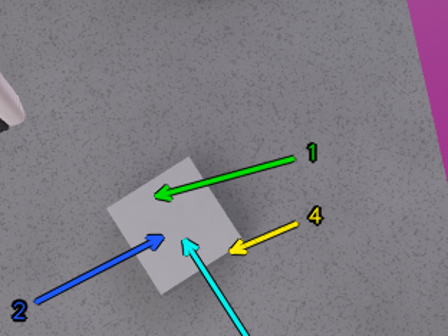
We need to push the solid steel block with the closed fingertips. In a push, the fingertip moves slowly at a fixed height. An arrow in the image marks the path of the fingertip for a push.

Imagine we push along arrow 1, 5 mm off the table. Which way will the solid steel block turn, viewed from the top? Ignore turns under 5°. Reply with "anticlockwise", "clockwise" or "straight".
anticlockwise
